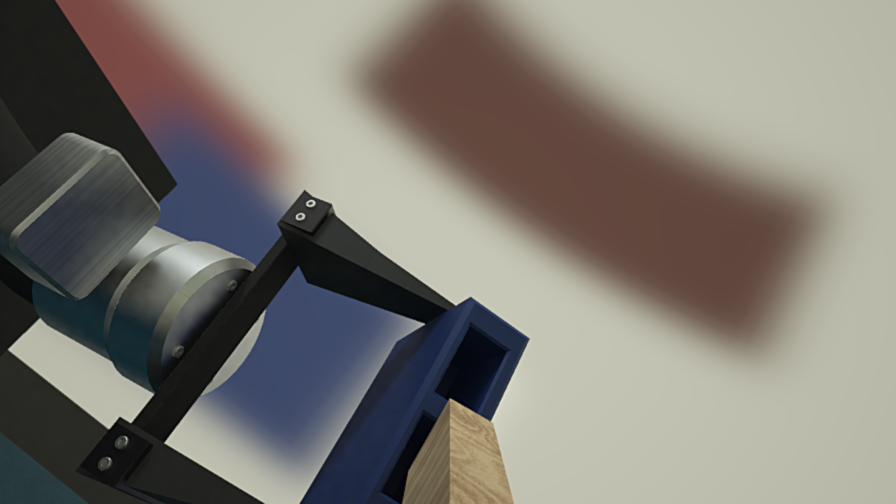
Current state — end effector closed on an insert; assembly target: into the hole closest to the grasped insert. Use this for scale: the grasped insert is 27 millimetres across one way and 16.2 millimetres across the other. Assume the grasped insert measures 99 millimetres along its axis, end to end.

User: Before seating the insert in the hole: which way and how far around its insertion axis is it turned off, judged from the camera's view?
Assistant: counterclockwise 3.7°
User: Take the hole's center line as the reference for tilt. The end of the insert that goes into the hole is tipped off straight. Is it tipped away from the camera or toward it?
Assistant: away
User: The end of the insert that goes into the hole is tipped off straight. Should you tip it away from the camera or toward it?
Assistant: toward
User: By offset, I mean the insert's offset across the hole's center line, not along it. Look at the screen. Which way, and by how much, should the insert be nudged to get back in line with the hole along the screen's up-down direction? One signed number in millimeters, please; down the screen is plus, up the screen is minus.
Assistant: +5 mm
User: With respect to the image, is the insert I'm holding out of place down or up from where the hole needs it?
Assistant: up
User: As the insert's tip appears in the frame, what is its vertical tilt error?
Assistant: Tip tilted up
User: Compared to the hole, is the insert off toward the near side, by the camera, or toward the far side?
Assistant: Toward the far side, 6 mm.
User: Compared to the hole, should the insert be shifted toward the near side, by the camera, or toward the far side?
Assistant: Toward the near side, 6 mm.
